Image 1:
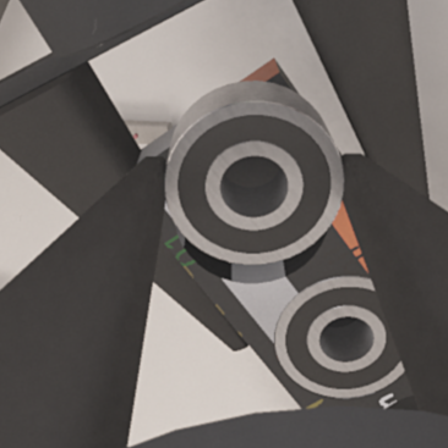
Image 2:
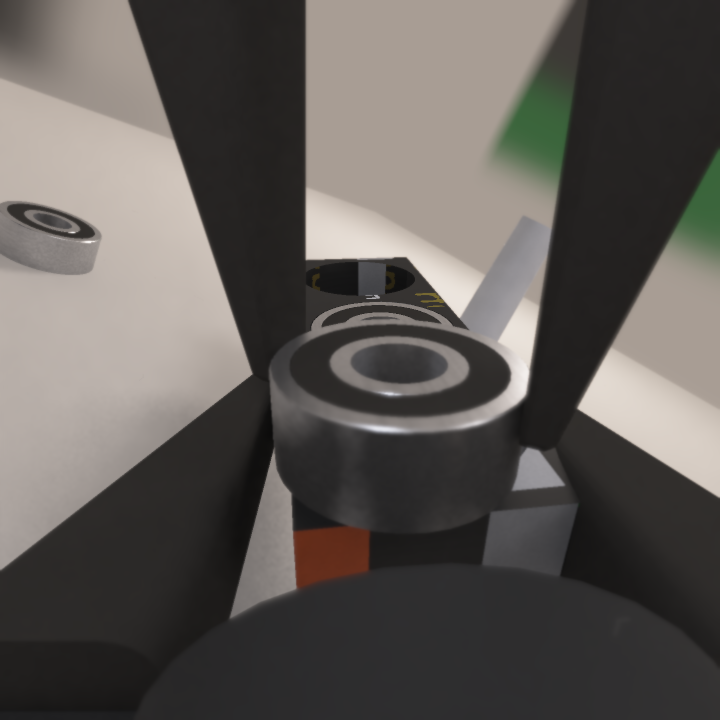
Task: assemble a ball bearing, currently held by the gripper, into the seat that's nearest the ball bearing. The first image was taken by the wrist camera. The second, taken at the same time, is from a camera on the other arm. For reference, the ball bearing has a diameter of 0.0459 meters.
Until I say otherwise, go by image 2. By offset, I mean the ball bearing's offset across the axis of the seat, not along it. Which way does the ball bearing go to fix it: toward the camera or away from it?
Away from the camera, 18.6 mm.
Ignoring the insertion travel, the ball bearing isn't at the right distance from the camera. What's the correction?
Move it farther from the camera.
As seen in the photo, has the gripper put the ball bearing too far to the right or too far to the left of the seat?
It has put it too far to the left.
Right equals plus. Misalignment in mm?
-5.9 mm
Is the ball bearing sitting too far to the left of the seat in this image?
Yes
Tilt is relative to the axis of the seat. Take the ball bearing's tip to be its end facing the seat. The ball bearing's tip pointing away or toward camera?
toward
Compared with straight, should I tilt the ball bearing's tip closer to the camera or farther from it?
Farther from the camera.
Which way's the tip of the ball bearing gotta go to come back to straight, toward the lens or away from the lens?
Away
